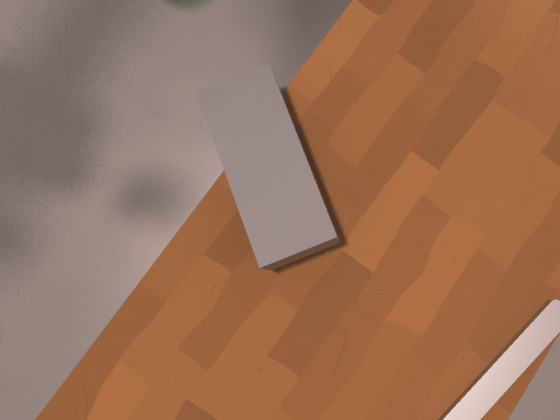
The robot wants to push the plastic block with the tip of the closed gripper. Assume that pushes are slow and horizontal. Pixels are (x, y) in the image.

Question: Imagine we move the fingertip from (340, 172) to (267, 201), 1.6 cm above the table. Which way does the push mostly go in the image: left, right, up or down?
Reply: left

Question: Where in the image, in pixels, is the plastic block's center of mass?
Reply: (270, 169)

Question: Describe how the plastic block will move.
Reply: It slides, and turns clockwise by about 35° (seen from above).
